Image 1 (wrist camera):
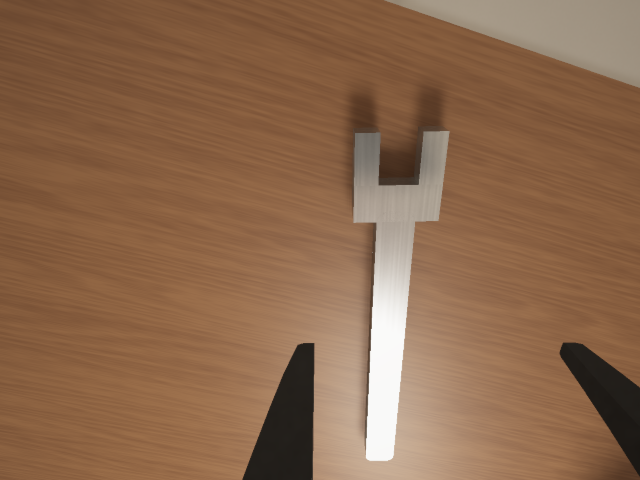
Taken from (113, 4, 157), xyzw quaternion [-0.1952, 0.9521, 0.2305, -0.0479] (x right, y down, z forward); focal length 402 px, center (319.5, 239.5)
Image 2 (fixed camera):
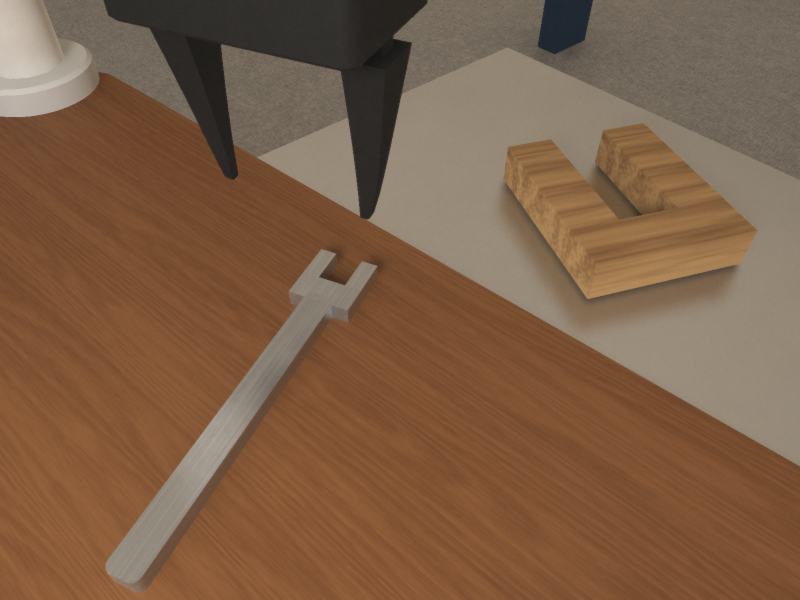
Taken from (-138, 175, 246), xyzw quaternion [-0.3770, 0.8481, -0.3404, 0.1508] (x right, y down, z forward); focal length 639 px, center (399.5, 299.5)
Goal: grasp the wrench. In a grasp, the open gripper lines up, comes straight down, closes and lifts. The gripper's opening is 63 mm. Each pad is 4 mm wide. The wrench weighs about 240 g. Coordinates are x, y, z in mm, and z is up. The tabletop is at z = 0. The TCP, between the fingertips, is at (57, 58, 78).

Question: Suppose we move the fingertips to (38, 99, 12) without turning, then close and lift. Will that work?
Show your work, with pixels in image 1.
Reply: Open fingertips: (319, 323) and (458, 323)
Their height above the table: 12 mm
Way in: clear.
Between the pads: nothing. They close 3 mm short of it.
Answer: No.

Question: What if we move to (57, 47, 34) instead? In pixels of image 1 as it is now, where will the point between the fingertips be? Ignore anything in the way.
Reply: (421, 234)

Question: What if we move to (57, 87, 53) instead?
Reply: (375, 355)

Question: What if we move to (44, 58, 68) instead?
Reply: (466, 336)

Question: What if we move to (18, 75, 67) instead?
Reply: (509, 399)
